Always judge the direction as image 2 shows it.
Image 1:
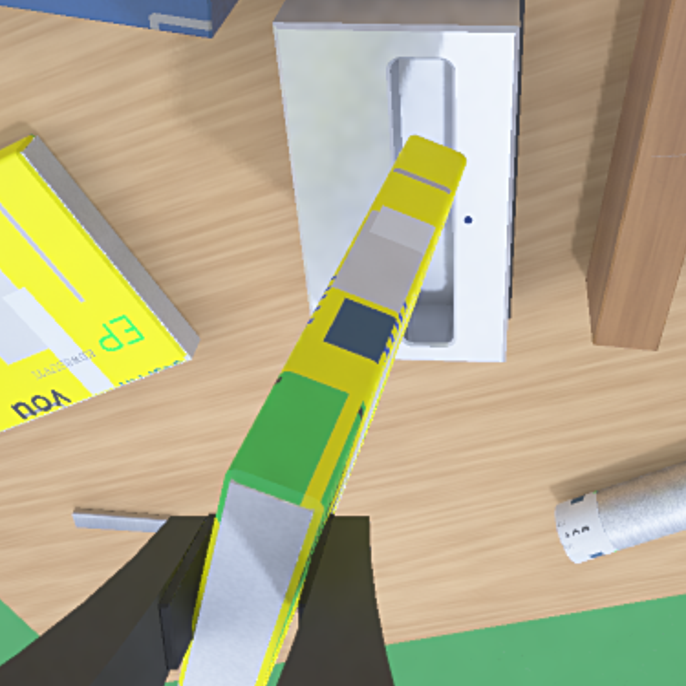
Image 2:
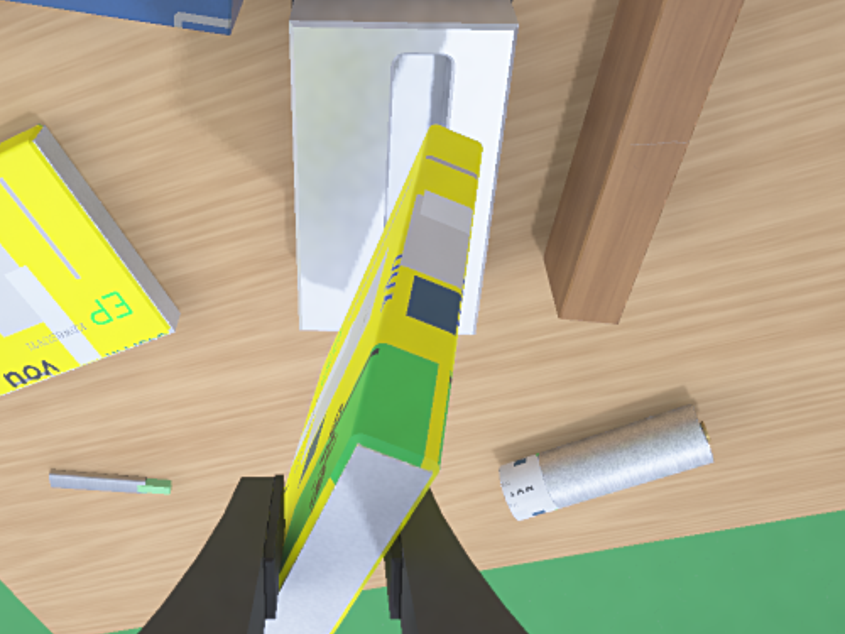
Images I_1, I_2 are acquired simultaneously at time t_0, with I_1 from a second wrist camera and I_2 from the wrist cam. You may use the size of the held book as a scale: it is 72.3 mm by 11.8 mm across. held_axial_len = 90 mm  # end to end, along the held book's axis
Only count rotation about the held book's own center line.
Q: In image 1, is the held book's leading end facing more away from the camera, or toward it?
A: away
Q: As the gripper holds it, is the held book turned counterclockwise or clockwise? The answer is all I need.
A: clockwise
